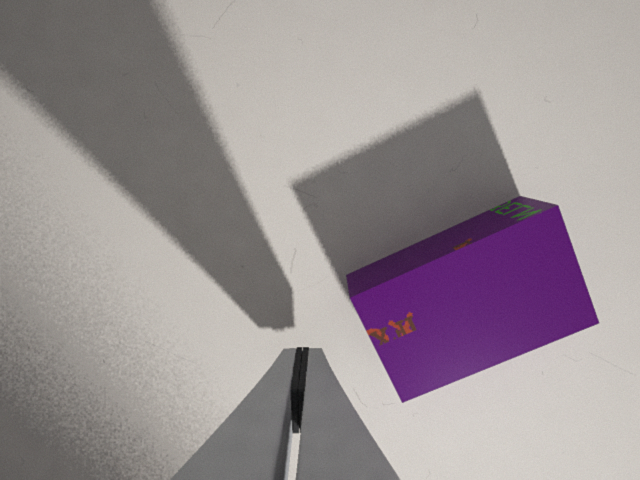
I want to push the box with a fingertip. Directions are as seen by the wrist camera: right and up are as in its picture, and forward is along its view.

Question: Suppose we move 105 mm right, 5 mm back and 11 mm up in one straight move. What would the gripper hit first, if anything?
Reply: The box
